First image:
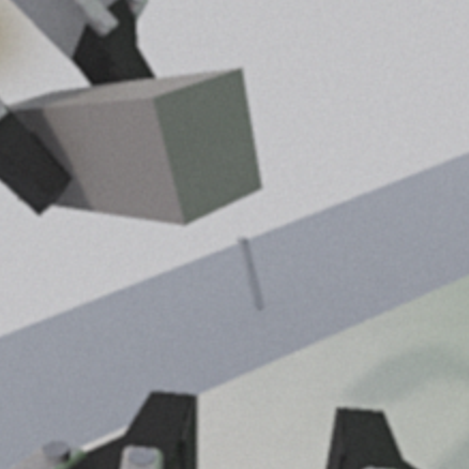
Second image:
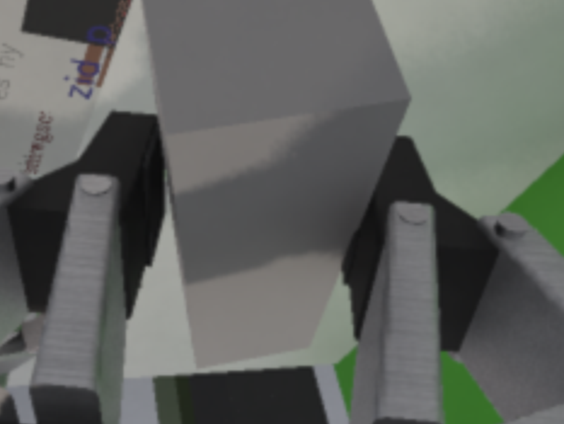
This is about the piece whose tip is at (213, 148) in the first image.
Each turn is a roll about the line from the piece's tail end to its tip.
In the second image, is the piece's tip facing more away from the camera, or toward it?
away
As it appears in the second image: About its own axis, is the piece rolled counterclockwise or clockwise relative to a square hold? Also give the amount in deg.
counterclockwise, 16 deg
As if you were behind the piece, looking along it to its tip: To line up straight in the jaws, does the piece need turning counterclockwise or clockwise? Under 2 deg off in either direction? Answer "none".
clockwise
